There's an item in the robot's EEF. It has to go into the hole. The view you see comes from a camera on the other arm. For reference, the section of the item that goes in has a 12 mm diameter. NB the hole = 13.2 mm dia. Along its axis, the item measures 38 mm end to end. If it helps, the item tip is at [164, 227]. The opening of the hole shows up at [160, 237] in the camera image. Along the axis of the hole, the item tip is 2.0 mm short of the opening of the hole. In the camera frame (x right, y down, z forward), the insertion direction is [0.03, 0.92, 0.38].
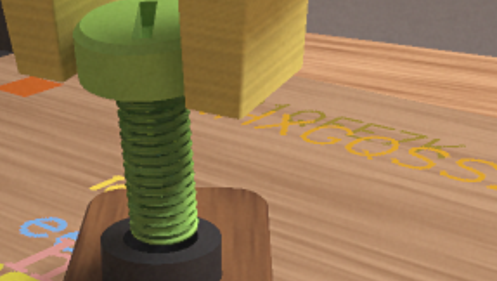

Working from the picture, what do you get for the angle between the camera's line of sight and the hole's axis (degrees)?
65 degrees
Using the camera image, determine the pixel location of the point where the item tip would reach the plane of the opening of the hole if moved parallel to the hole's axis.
[164, 238]
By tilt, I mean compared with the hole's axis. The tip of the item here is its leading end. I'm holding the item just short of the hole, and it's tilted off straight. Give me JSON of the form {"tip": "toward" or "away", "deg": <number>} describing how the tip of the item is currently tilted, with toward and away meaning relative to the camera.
{"tip": "away", "deg": 8}
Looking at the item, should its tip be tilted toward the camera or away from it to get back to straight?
toward
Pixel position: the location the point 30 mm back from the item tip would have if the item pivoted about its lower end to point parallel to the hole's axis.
[159, 58]
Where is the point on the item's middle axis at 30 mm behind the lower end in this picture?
[149, 67]
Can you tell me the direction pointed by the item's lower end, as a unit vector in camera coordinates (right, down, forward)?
[0.08, 0.86, 0.50]
